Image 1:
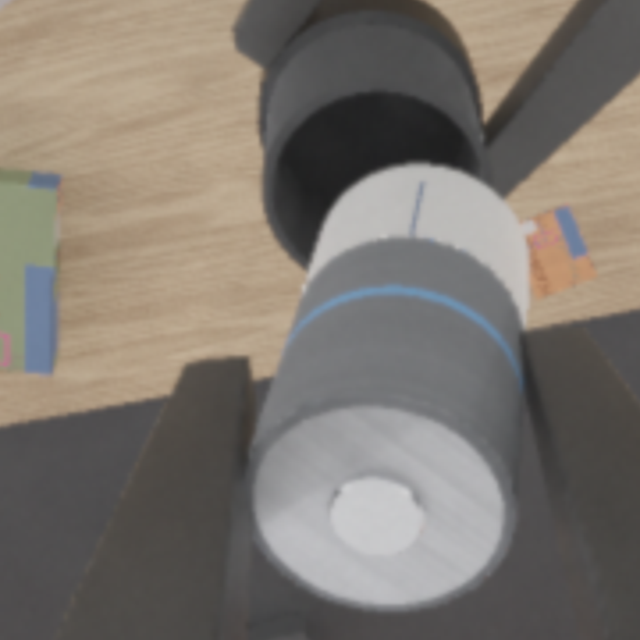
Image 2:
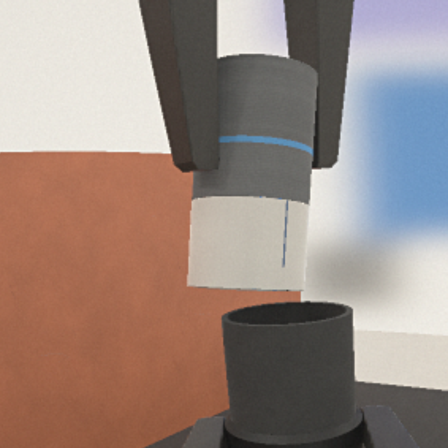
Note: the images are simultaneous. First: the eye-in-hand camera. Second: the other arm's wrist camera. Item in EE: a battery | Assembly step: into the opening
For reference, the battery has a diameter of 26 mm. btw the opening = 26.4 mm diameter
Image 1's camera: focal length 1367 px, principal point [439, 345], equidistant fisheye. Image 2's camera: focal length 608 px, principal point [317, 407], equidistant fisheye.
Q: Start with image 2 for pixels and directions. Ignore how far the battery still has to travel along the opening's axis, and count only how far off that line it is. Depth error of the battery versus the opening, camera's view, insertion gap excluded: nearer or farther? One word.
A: farther
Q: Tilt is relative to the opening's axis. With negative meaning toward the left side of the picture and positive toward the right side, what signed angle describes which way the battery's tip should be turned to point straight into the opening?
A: +7°
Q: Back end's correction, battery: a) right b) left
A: b
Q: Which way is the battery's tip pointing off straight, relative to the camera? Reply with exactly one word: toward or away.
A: toward
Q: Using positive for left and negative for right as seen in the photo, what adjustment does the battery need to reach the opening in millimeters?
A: -8.7 mm
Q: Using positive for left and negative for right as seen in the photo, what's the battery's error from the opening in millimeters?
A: +8.7 mm
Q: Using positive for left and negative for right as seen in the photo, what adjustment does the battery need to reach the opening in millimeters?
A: -8.7 mm
